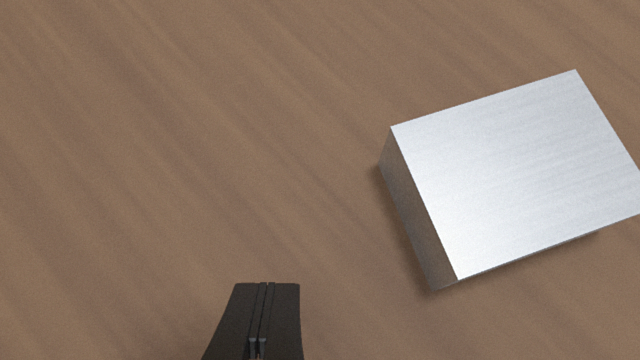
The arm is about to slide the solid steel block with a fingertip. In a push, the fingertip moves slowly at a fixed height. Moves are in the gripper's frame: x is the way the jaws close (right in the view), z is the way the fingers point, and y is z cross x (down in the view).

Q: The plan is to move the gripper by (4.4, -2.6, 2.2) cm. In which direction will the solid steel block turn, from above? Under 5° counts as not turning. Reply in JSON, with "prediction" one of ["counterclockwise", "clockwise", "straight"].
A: {"prediction": "clockwise"}

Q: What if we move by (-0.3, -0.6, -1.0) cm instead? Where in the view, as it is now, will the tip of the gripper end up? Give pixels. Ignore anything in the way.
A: (246, 292)
